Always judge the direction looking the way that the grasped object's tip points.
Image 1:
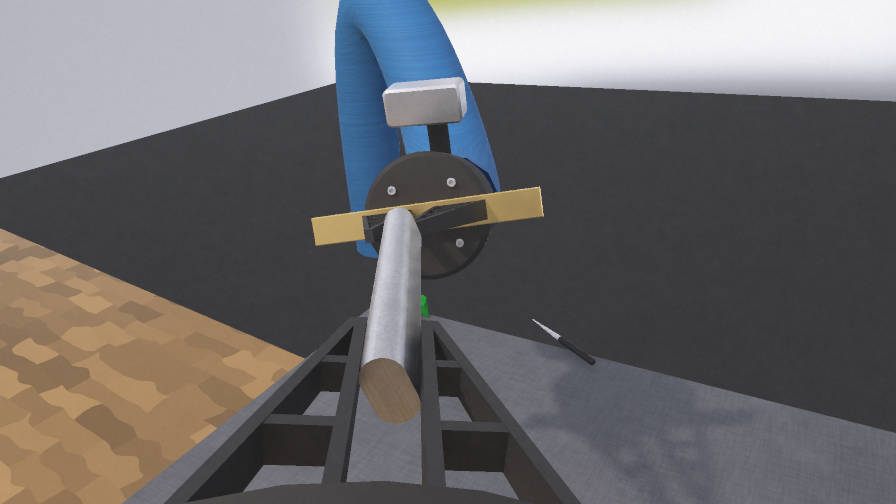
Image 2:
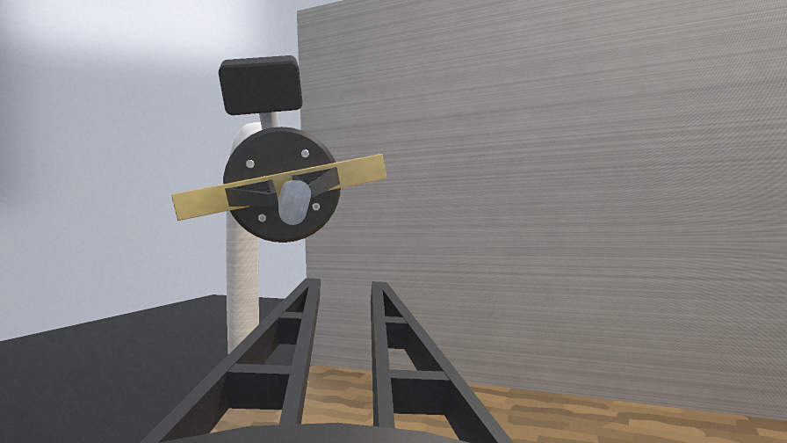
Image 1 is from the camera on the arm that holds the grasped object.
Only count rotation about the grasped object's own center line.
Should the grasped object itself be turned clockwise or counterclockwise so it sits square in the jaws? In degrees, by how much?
Clockwise, 27°

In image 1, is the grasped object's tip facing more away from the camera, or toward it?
Away

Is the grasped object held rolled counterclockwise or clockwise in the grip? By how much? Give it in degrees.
Counterclockwise, 27°
